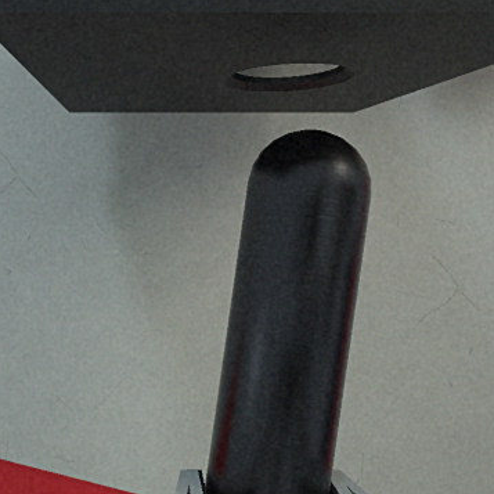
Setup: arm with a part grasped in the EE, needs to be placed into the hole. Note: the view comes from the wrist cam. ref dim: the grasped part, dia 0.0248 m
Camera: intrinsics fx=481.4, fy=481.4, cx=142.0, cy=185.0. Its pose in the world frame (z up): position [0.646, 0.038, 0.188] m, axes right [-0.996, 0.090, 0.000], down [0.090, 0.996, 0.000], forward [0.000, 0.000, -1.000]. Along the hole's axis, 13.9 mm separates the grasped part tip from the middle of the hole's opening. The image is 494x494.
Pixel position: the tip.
[315, 131]
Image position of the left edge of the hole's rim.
[231, 82]
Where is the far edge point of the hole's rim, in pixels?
[287, 89]
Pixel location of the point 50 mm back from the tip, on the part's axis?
[282, 365]
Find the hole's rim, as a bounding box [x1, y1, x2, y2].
[231, 65, 345, 90]
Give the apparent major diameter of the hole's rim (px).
114 px
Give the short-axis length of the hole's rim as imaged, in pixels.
23 px
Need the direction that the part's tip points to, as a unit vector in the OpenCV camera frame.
[0.14, -0.99, 0.00]
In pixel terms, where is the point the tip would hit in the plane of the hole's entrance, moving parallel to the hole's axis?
[315, 65]
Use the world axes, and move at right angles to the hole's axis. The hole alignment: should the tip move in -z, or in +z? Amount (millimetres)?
-z, 13 mm
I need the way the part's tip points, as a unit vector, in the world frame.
[-0.23, -0.97, 0.00]
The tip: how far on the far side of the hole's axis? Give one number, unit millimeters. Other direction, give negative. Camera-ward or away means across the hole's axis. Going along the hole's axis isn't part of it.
-12
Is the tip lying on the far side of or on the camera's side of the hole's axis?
Camera's side
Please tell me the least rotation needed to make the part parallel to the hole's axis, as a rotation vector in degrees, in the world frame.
[0, 0, 8]
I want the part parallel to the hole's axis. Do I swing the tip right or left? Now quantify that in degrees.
Left, 7.7°
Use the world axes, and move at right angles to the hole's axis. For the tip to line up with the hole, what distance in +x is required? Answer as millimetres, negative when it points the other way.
2
